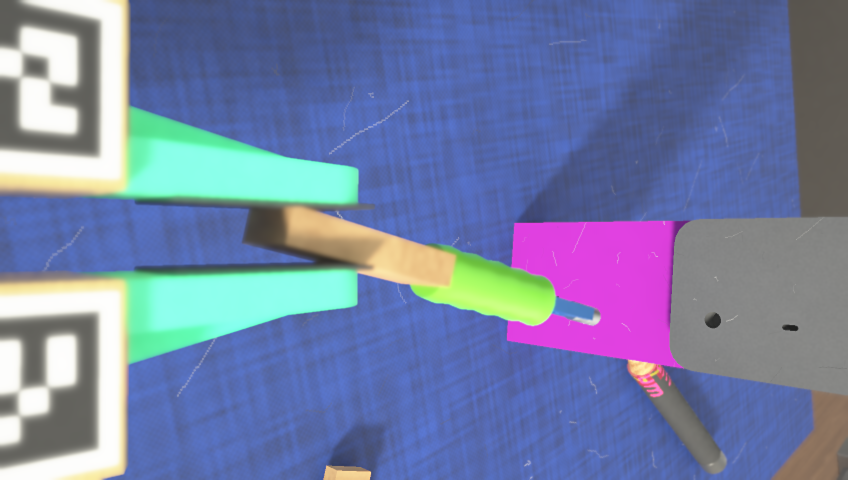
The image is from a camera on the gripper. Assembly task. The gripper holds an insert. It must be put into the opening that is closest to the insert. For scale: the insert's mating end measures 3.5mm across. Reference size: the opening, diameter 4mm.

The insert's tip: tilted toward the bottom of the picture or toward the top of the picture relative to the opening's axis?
Down

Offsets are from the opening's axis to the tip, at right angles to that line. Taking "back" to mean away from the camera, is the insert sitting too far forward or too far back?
too far back

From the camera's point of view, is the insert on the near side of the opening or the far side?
The far side.
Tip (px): (593, 316)
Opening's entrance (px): (712, 320)
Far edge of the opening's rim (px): (704, 319)
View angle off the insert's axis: 33°
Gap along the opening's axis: 49 mm
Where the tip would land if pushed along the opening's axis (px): (706, 319)
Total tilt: 8°
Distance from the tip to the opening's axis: 2 mm
